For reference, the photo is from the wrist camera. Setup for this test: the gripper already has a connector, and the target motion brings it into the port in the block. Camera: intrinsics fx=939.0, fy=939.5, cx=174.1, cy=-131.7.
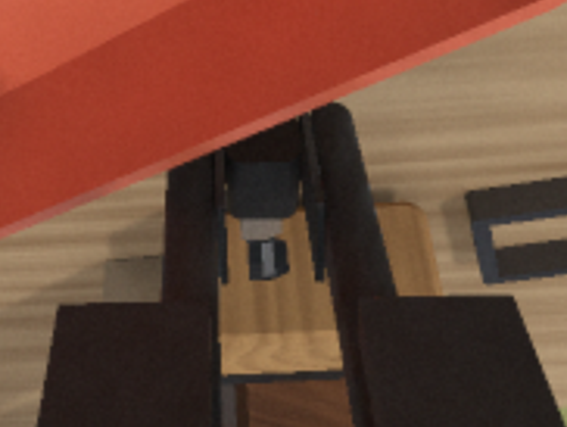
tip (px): (260, 218)
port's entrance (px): (268, 257)
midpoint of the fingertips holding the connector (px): (260, 139)
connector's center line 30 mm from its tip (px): (261, 140)
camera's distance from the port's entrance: 19.2 cm
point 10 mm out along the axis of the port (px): (266, 234)
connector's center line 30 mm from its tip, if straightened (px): (254, 135)
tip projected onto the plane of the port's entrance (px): (262, 247)
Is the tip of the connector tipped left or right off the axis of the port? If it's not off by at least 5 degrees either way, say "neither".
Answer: neither
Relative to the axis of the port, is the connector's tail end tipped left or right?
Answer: right
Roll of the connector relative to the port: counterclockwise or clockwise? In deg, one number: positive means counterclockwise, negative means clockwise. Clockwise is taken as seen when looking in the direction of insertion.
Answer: -1
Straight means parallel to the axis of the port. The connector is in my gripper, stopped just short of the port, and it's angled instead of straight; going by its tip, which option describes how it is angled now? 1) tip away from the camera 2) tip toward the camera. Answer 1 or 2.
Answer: 1
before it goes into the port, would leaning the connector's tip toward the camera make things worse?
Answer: no
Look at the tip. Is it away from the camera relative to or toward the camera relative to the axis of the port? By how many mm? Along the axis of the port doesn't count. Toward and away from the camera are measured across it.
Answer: away, 1.9 mm
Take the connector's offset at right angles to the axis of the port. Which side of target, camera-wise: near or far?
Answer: Far.
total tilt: 3 degrees
